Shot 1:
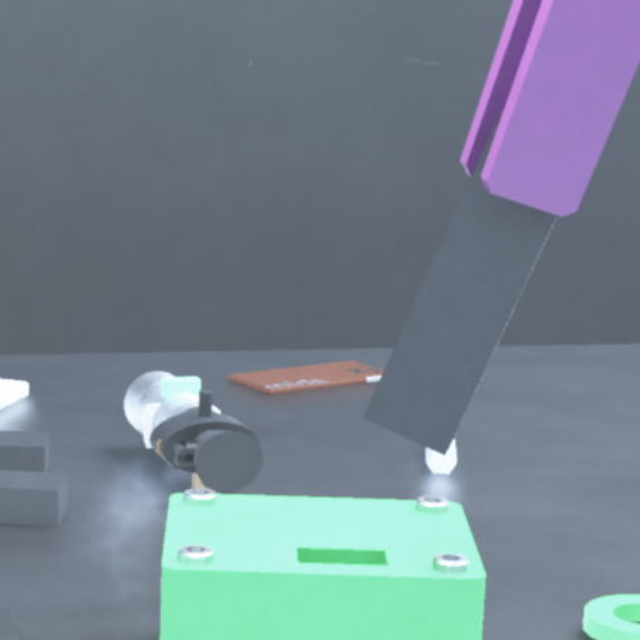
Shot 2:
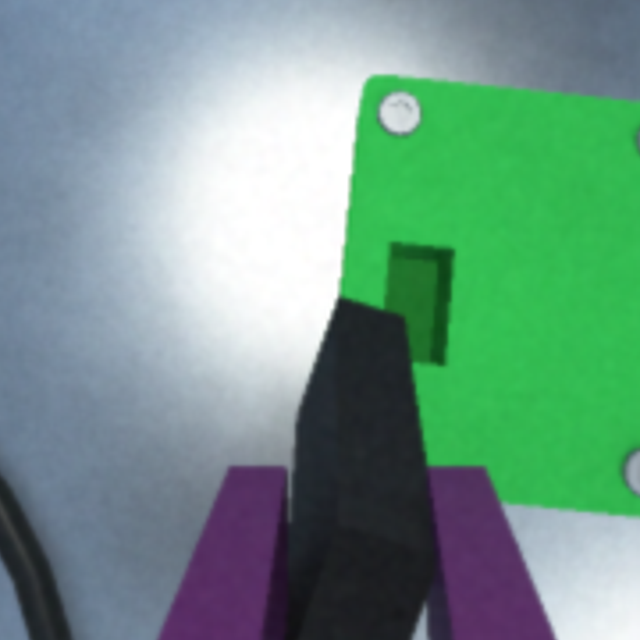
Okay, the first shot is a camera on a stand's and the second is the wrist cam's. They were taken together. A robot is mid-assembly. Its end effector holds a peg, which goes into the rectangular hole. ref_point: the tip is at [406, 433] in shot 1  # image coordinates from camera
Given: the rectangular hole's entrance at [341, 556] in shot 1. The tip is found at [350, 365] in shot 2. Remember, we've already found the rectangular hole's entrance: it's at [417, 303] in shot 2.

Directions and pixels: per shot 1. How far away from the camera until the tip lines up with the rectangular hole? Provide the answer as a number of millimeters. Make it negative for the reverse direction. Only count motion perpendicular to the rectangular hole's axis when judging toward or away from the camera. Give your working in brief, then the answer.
Tip at [406, 433], rectangular hole at [341, 556]
Gap along the axis ≈ 23.9 mm
Pushed straight in, it lands at [398, 573]
Its miss has a component of 14.4 px towards the camera
Scale that way ≈ 1.79 px/mm
Offset = 14.4 / 1.79 = 8.0 mm
So: +8.0
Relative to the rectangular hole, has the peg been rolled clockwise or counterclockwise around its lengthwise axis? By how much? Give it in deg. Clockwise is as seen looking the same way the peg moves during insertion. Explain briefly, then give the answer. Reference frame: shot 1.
Across its tip, its midline runs from [365, 414] to [447, 452]
Matched to the rectangular hole, that would run from [365, 416] to [447, 450]
So it's rolled about 12° clockwise
So: clockwise, 12°
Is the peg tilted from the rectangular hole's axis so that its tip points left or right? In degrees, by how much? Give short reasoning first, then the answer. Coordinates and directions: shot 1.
Tip at [406, 433]
30 mm back along its center line: [484, 263]
If it were straight, that would be at [416, 248]
The difference has a component of 68.8 px right
At about 6.37 px/mm, that's 68.8 / 6.37 = 10.8 mm
Its back end leans asin(10.8 / 30) = 21° that way, so its tip points left
So: left, 21°
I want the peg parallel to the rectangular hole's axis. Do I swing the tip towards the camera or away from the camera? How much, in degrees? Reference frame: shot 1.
away, 3°
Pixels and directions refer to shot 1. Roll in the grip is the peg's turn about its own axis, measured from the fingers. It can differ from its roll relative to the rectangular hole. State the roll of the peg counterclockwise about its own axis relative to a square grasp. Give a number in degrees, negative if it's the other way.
-18
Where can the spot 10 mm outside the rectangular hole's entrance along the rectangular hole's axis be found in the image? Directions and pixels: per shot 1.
[344, 499]
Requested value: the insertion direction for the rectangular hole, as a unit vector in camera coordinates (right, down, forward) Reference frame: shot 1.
[-0.03, 0.96, 0.28]
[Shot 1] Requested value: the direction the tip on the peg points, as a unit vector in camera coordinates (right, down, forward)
[-0.39, 0.89, 0.24]
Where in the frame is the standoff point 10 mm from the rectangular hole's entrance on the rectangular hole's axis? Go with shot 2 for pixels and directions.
[423, 299]
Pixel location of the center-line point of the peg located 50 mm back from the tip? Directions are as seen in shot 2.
[358, 610]
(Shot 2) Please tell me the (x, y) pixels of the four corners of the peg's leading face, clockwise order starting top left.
[336, 294], [404, 316], [364, 435], [296, 414]
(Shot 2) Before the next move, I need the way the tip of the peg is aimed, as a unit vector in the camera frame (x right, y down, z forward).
[-0.02, -0.08, 1.00]
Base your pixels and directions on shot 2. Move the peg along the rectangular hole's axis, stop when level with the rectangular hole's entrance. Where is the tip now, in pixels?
[344, 366]
